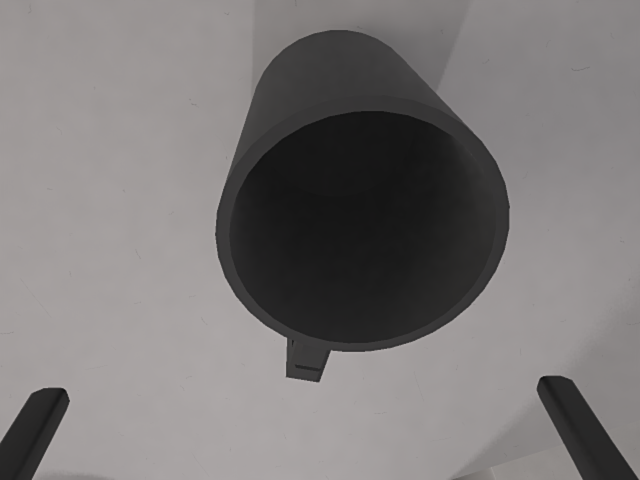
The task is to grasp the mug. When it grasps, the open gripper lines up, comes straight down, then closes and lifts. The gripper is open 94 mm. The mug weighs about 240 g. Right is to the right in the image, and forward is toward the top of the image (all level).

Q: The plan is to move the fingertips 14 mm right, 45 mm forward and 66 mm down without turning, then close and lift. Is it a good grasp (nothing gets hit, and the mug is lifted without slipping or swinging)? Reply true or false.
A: false

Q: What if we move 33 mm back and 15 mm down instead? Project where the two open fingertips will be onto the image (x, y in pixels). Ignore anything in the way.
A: (124, 440) and (486, 430)

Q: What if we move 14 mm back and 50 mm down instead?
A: (148, 298) and (459, 292)

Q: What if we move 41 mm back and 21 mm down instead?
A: (136, 440) and (474, 431)

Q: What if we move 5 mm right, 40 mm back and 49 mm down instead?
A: (175, 364) and (462, 357)
